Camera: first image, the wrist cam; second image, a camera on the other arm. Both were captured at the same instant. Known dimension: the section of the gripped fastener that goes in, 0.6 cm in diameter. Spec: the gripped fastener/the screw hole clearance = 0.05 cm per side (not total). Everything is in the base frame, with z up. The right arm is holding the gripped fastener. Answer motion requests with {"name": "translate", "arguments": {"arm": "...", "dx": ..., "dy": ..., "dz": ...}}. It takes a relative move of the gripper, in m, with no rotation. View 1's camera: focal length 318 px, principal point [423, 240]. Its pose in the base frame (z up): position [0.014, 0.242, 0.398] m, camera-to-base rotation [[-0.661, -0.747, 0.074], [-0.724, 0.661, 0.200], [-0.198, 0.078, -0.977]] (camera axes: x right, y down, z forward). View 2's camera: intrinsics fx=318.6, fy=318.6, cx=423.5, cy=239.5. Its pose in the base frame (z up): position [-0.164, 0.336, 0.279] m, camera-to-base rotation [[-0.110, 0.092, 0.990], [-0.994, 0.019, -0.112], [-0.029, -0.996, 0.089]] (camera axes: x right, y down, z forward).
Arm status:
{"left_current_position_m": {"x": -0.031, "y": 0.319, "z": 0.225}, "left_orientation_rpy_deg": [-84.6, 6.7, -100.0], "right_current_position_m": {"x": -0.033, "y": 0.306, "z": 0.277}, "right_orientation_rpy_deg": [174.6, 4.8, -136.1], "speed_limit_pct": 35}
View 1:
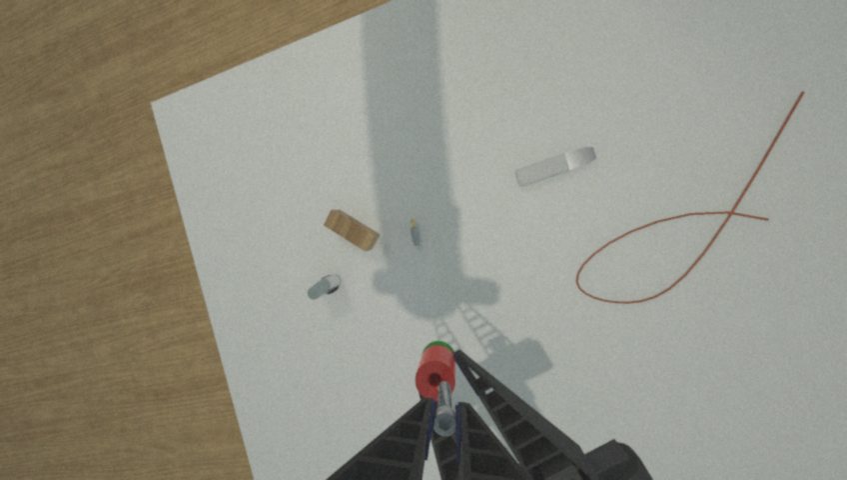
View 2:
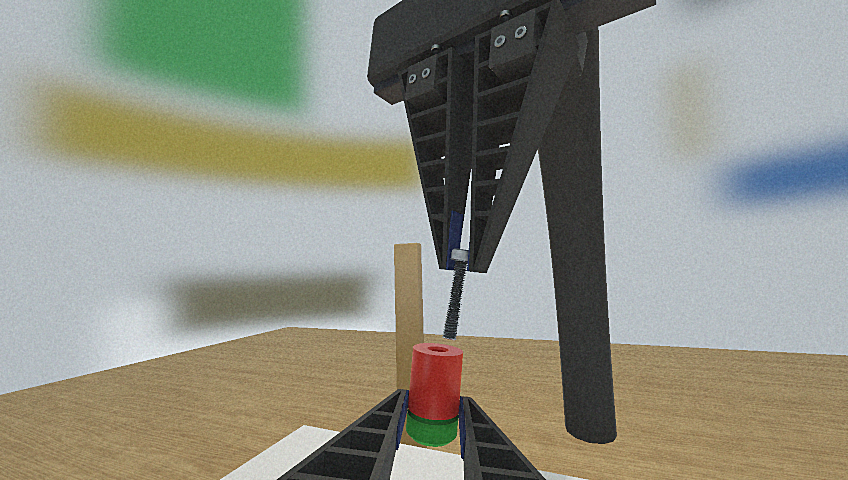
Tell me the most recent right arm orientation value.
[174.6, 4.8, -136.1]
